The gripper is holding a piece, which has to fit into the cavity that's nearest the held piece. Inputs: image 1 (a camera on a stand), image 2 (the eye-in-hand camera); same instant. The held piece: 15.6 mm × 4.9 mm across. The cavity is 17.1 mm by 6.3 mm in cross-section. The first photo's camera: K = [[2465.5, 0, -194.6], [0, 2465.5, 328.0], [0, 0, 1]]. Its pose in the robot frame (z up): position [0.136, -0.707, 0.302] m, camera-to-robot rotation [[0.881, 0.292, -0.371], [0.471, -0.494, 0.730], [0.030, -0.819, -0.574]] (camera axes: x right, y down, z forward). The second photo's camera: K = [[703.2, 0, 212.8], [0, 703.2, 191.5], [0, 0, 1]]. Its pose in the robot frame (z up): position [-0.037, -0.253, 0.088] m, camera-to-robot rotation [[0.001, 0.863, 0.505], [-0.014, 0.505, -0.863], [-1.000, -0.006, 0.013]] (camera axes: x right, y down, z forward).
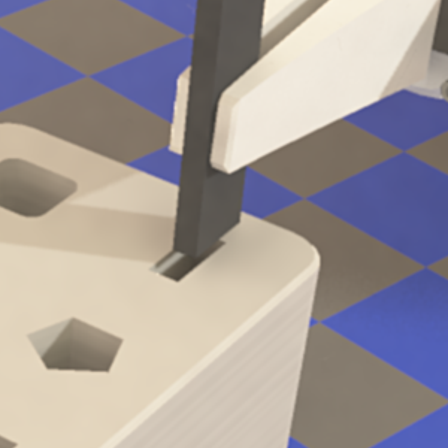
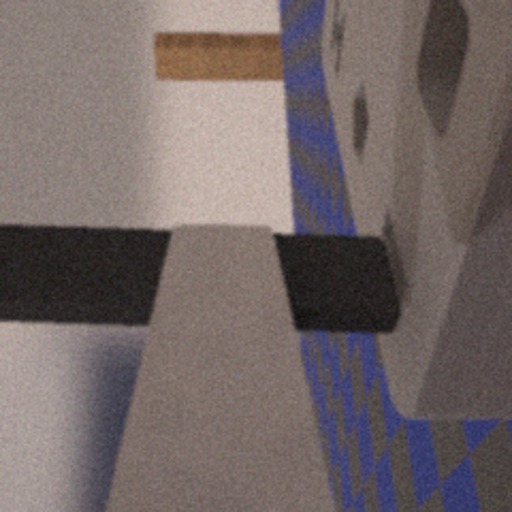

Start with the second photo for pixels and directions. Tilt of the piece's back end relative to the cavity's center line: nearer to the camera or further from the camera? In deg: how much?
nearer, 2°

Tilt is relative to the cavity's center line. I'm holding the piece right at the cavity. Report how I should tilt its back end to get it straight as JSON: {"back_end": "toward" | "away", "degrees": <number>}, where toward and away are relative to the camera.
{"back_end": "away", "degrees": 2}

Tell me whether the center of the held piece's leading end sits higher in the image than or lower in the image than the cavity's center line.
lower

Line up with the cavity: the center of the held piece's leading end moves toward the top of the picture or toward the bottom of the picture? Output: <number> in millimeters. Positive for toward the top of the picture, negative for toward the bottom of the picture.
4.2

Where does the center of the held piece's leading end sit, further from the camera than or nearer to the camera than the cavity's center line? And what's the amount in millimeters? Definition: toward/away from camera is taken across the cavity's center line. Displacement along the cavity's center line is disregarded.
nearer, 3.1 mm

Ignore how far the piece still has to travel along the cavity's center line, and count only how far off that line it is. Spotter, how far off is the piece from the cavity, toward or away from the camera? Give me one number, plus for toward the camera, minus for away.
+3.1 mm

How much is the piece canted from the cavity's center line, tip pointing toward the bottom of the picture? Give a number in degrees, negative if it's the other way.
1
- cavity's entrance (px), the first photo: [187, 256]
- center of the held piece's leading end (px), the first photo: [206, 239]
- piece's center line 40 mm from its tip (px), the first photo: [227, 40]
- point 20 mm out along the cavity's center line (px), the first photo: [201, 160]
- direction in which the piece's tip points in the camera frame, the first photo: [0.00, 0.83, 0.55]
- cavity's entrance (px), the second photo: [393, 256]
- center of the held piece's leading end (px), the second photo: [390, 283]
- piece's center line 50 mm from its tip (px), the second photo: [63, 272]
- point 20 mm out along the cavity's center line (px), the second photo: [266, 255]
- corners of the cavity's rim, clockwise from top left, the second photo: [387, 205], [407, 283], [400, 311], [381, 233]
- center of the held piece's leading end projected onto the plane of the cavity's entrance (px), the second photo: [398, 283]
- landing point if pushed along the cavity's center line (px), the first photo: [205, 245]
